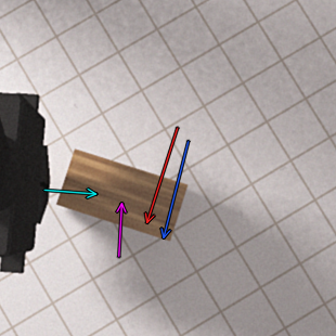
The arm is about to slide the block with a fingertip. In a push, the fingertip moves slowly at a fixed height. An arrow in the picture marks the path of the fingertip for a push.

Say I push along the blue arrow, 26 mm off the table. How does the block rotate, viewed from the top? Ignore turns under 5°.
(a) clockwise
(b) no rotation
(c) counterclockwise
a

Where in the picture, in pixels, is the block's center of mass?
[123, 196]

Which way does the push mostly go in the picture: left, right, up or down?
down

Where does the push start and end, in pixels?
From [188, 141] to [163, 237]
